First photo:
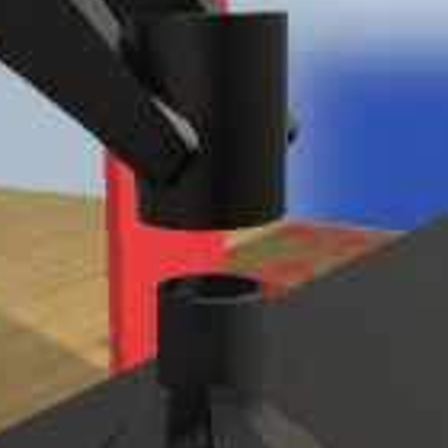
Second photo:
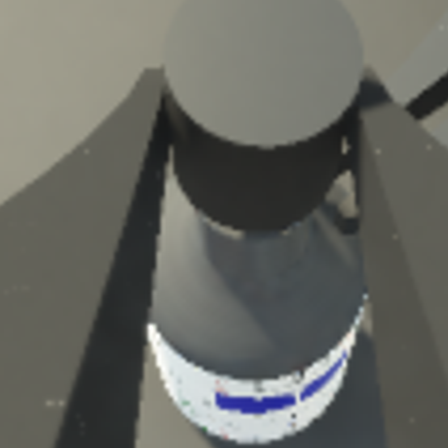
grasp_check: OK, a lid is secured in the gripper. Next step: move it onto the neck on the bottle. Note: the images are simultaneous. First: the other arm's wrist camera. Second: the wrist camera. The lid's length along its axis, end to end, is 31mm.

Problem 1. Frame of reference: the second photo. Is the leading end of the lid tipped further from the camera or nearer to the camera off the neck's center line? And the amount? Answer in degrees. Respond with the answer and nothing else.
further, 0.9 degrees
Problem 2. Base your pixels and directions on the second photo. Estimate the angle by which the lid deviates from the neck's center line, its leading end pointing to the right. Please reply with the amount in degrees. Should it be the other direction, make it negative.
-1.7
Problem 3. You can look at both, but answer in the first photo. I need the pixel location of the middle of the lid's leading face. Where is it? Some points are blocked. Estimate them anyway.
(211, 215)
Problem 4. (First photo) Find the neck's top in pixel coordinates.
(212, 285)
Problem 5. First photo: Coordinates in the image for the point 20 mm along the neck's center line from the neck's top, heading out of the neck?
(213, 165)
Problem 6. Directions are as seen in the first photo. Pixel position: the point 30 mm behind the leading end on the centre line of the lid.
(206, 19)
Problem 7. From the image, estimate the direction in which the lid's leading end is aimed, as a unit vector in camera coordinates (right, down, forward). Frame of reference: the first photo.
[0.04, 0.93, 0.38]
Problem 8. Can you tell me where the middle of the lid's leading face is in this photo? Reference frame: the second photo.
(255, 152)
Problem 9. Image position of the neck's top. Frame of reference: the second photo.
(253, 183)
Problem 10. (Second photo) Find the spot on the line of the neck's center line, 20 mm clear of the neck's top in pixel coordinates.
(253, 127)
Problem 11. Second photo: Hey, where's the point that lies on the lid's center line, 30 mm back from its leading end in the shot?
(263, 55)
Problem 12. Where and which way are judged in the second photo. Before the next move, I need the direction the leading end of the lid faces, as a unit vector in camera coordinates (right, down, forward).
[-0.02, 0.45, 0.89]
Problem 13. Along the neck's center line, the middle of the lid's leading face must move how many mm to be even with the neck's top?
12.0 mm
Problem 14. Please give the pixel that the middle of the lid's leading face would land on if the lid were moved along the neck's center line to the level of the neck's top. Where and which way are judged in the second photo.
(254, 184)
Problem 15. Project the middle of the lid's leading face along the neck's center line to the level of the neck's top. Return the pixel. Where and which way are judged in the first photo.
(210, 286)
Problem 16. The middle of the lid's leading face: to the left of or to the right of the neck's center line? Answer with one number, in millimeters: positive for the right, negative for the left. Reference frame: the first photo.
-0.3
